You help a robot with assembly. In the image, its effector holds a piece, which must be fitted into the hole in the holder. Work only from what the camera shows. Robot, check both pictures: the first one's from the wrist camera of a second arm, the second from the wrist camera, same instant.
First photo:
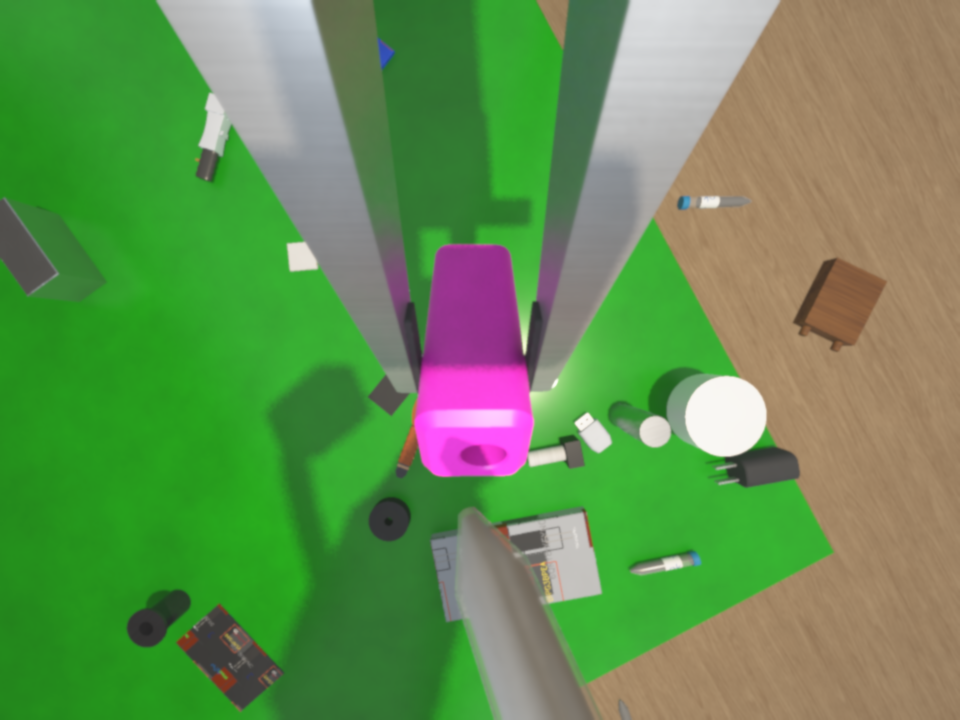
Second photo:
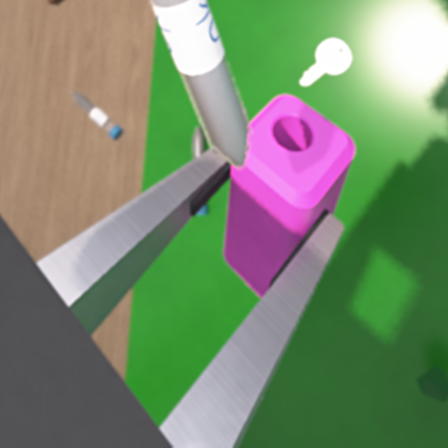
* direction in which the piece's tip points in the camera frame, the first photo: [-0.38, -0.63, 0.67]
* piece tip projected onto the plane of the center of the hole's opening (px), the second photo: (235, 216)
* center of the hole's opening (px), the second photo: (292, 131)
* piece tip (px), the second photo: (241, 165)
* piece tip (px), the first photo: (466, 512)
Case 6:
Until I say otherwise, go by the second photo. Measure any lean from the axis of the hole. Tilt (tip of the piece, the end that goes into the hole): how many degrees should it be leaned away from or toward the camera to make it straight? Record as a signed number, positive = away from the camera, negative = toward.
7°
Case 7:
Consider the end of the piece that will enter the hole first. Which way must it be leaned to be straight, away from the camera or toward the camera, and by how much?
Away from the camera, 7°
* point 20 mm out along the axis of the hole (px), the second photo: (302, 84)
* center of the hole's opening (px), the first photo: (483, 457)
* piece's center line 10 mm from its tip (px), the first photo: (499, 594)
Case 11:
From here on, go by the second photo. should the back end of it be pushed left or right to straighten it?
right
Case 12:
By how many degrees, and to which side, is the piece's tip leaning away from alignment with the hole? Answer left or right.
20 degrees, right
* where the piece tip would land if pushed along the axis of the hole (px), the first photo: (467, 378)
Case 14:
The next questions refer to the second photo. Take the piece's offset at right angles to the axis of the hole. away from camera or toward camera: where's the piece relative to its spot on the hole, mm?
toward camera, 25.6 mm
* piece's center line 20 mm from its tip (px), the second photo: (213, 92)
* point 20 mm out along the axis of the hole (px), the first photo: (486, 554)
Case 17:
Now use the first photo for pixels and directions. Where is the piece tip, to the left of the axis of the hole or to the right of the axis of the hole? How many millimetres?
left, 2.8 mm
